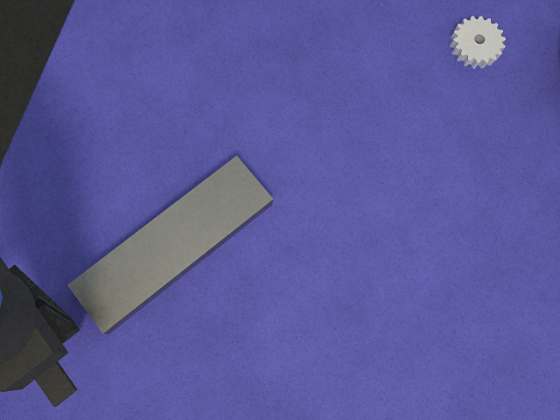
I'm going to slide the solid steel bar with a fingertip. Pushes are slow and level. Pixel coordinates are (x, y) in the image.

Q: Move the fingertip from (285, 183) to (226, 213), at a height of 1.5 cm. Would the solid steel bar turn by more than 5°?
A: No
